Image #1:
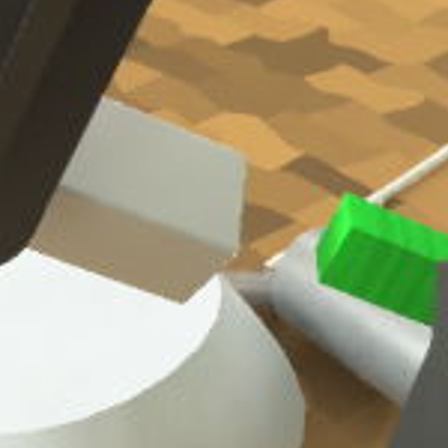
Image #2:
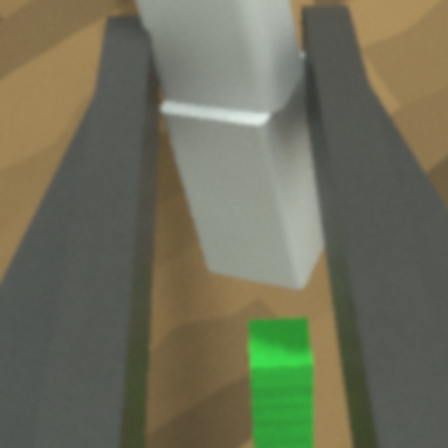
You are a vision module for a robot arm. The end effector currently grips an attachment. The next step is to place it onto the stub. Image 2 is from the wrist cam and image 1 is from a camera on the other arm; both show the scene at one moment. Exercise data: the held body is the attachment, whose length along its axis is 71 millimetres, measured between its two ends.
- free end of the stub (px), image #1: (332, 236)
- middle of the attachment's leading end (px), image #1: (215, 230)
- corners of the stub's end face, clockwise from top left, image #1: (346, 191), (351, 225), (318, 282), (315, 246)
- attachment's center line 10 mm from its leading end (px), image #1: (127, 197)
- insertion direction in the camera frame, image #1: [0.84, 0.40, 0.36]
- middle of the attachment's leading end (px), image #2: (273, 242)
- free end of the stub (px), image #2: (279, 341)
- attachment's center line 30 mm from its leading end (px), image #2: (222, 39)
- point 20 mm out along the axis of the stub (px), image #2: (276, 210)
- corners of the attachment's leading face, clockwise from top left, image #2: (246, 197), (339, 212), (303, 292), (205, 272)
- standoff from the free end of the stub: 11.3 mm
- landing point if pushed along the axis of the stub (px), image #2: (275, 313)
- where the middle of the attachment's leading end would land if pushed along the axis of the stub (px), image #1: (313, 271)
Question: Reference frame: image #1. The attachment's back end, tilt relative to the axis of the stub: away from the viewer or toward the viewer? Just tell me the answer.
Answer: toward
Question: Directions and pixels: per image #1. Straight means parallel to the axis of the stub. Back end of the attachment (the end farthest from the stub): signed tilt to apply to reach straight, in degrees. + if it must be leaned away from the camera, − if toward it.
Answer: 10°
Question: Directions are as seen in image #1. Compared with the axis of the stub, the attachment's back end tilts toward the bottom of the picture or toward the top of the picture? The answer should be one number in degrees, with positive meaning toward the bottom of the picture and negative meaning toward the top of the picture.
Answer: +2
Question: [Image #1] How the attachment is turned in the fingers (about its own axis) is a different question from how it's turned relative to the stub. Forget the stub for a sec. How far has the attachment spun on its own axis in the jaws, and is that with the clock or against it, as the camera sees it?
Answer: 26 degrees with the clock
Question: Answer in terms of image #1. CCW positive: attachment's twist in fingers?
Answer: -26°
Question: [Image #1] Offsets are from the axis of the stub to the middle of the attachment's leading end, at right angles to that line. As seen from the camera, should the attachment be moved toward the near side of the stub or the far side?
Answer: near
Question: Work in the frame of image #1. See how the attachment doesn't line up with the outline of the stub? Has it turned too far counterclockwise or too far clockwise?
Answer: clockwise
